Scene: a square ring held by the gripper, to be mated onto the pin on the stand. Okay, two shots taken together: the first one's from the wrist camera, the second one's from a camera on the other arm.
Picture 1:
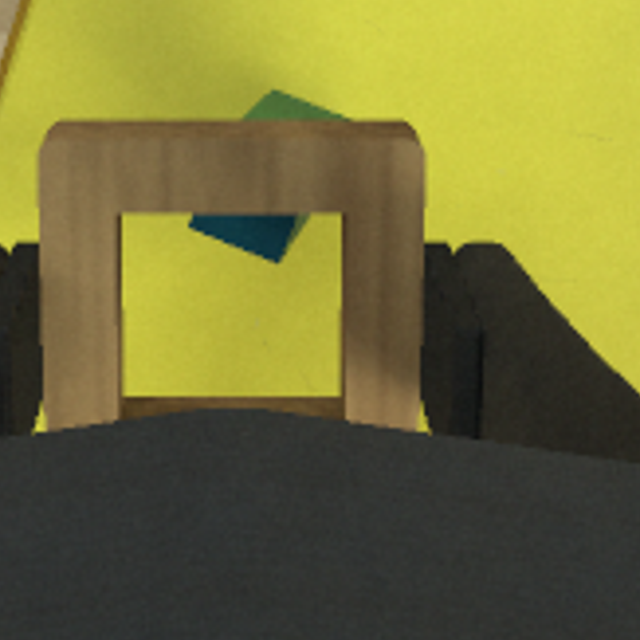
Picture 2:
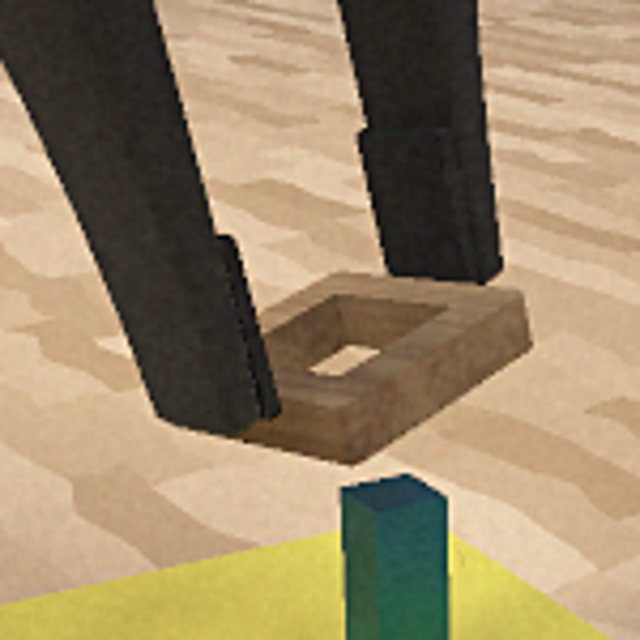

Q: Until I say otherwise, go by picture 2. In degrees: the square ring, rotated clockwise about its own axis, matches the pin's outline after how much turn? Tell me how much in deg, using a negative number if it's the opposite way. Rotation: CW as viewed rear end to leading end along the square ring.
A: 19

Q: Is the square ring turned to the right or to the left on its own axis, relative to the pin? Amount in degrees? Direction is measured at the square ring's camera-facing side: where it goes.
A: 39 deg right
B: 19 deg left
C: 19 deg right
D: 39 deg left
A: C

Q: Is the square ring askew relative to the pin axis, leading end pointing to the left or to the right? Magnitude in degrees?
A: 10 deg right

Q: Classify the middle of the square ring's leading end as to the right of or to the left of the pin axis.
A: Left

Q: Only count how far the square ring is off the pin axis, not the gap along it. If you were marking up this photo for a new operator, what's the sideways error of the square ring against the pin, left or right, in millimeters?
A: Left, 3.7 mm

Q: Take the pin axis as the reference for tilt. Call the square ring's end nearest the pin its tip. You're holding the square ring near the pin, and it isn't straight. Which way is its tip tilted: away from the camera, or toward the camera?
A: away

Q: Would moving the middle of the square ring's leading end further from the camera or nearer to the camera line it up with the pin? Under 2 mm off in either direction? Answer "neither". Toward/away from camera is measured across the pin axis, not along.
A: Nearer
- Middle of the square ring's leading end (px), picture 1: [231, 294]
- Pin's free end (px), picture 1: [249, 201]
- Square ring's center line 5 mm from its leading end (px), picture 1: [231, 318]
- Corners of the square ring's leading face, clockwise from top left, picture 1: [46, 118], [417, 118], [407, 460], [55, 460]
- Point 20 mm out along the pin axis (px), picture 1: [193, 269]
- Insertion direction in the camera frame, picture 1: [0.20, -0.16, 0.97]
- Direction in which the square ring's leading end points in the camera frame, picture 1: [0.00, -0.23, 0.97]
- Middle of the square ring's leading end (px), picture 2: [351, 387]
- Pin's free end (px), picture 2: [392, 491]
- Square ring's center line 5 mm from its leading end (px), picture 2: [339, 341]
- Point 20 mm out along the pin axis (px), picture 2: [386, 295]
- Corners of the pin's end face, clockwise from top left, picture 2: [339, 487], [409, 472], [447, 496], [375, 512]
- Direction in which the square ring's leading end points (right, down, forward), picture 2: [0.22, 0.89, 0.40]
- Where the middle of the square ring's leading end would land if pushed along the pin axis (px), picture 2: [355, 483]
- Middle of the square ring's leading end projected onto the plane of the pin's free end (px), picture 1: [256, 258]
